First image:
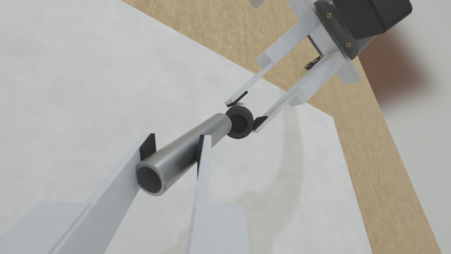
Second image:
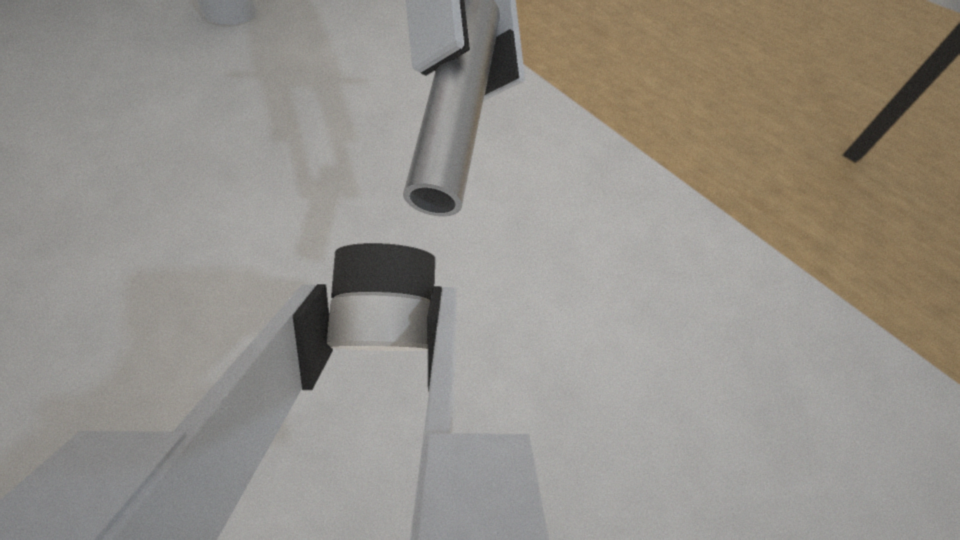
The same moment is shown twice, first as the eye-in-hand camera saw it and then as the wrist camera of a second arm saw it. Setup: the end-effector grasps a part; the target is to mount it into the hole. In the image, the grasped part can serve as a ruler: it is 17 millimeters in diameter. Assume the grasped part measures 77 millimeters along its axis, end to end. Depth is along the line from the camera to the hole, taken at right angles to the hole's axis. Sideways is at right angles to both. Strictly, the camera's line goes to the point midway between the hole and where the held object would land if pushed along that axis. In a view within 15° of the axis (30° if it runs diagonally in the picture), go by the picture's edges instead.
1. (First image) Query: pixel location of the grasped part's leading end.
(221, 124)
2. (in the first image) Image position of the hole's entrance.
(237, 124)
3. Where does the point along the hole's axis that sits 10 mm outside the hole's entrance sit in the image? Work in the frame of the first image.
(235, 129)
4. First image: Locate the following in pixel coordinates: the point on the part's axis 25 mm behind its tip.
(205, 136)
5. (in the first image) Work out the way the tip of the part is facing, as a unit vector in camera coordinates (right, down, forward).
[0.38, -0.32, 0.87]
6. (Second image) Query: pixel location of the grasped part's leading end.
(432, 200)
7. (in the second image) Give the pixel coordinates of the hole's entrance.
(386, 256)
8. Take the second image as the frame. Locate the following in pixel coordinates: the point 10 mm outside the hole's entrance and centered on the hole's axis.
(388, 220)
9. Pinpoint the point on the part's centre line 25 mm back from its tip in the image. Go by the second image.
(448, 131)
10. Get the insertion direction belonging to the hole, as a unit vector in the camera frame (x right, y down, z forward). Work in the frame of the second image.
[-0.01, 0.97, -0.22]
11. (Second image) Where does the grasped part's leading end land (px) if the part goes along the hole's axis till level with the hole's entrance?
(430, 261)
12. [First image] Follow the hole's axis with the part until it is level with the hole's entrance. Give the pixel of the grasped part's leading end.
(224, 116)
